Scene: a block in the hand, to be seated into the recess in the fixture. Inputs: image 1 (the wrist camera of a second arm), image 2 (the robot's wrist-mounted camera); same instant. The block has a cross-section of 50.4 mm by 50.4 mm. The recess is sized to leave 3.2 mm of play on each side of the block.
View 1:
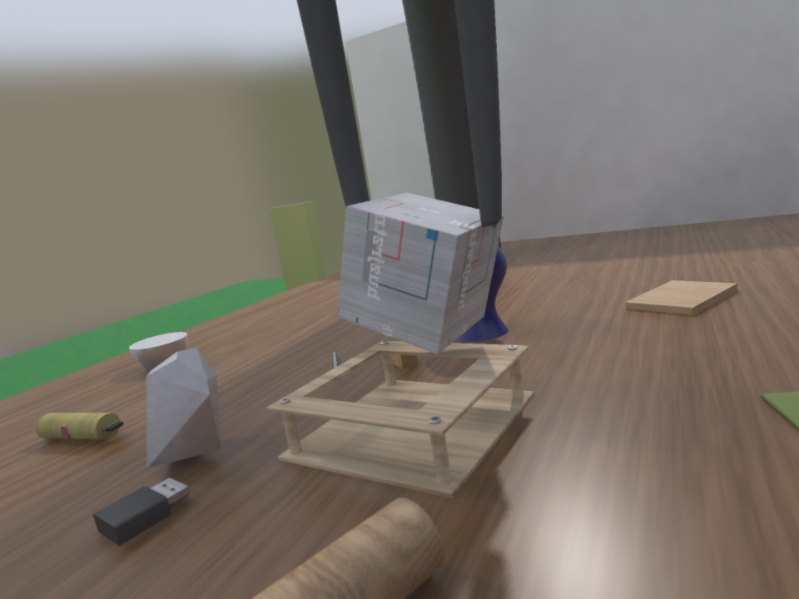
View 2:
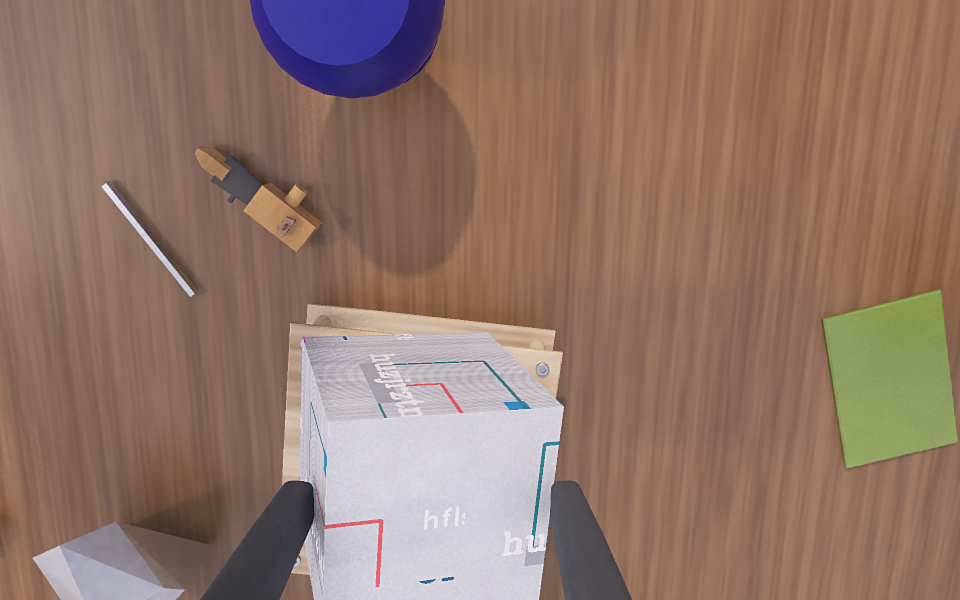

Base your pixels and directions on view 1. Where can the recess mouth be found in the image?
[395, 375]

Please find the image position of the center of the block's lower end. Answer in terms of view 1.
[413, 316]

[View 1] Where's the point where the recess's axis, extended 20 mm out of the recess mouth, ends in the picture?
[388, 331]

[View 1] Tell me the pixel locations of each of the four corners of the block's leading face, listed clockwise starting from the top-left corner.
[337, 316], [395, 287], [483, 316], [437, 354]

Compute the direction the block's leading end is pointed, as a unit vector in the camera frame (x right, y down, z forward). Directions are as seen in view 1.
[-0.12, 0.92, 0.39]

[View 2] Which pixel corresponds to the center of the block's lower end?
[393, 420]

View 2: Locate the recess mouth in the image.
[402, 471]

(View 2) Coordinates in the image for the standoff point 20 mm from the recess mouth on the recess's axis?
[395, 504]

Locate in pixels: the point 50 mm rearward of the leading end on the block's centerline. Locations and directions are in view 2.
[443, 521]

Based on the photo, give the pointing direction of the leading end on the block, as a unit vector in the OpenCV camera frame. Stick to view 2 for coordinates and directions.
[-0.32, -0.28, 0.90]

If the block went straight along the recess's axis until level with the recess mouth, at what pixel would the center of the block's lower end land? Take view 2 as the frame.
[400, 394]

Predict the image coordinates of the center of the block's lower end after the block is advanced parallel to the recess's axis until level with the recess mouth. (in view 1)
[419, 355]

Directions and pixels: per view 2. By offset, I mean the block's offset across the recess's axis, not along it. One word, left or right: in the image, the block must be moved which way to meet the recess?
right

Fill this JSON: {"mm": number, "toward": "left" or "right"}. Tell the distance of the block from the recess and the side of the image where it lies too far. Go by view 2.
{"mm": 6, "toward": "left"}

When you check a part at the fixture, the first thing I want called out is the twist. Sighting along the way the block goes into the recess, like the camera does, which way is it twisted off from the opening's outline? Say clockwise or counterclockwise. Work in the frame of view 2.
counterclockwise

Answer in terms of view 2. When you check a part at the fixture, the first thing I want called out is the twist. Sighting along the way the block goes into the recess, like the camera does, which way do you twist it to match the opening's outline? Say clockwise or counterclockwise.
clockwise

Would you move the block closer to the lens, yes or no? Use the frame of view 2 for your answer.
No

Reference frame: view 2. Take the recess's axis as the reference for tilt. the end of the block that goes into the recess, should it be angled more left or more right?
right

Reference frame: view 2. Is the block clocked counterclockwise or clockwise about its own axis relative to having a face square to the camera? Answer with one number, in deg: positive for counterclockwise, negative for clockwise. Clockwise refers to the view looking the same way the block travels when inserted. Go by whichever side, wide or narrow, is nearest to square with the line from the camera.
-27

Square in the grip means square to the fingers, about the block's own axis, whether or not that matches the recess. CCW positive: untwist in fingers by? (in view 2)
+5°

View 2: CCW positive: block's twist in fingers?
-5°

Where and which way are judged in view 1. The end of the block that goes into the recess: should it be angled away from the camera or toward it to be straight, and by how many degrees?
Toward the camera, 12°

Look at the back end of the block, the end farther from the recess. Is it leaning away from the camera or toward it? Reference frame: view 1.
Toward it
